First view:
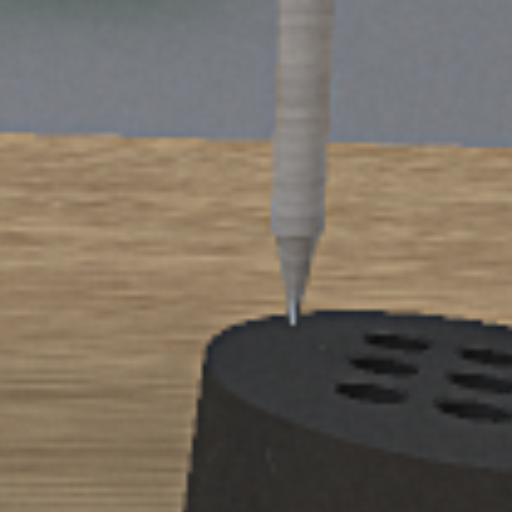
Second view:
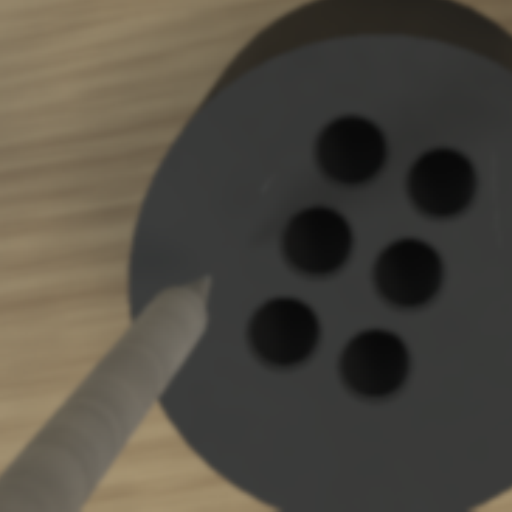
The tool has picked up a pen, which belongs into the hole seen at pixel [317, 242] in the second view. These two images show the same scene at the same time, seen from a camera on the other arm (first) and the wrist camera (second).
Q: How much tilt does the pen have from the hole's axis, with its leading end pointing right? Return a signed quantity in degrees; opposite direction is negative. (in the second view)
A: +7

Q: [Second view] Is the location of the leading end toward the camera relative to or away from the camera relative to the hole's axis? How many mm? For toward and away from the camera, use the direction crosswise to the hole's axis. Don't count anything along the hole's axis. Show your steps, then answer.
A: The second view: leading end at [207, 278], hole at [317, 242]
The first view: leading end at [293, 325], hole at [384, 363]
Let g be the gap along the axis, d the offset away from the second view's camera, and s the offset to the right in the second view
s ≈ -14.9 mm
In the second view it looks 7.7 mm out along the axis: 0.39 g + 0.92 d + 0.1 s = 7.7
In the first view it looks 4.1 mm out along the axis: 0.96 g - 0.28 d - 0.01 s = 4.1
Solving: g = 6.3 mm, d = 7.3 mm
Final answer: Away, 7.3 mm

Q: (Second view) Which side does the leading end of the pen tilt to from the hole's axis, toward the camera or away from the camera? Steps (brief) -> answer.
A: Leading end at [207, 278]
50 mm back along its center line: [74, 449]
If it were straight, that would be at [117, 492]
The difference has a component of 27.4 px toward the camera
At about 9.49 px/mm, that's 27.4 / 9.49 = 2.9 mm
Its back end leans asin(2.9 / 50) = 3° that way, so its leading end points away from the camera
Final answer: Away

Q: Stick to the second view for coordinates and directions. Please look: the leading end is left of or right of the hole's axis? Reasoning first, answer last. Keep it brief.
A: Leading end at [207, 278], hole at [317, 242]
Gap along the axis ≈ 6.3 mm
Pushed straight in, it lands at [215, 260]
Its miss has a component of 92.8 px left
Scale that way ≈ 6.24 px/mm
Offset = 92.8 / 6.24 = 14.9 mm
Final answer: Left
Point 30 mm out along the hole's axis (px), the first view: [417, 185]
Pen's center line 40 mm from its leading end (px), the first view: [303, 75]
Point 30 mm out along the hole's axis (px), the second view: [299, 337]
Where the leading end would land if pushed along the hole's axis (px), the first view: [287, 361]

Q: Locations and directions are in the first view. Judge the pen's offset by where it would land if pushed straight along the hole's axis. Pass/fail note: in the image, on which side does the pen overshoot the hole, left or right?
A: Left

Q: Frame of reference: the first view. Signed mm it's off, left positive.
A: 15.3 mm
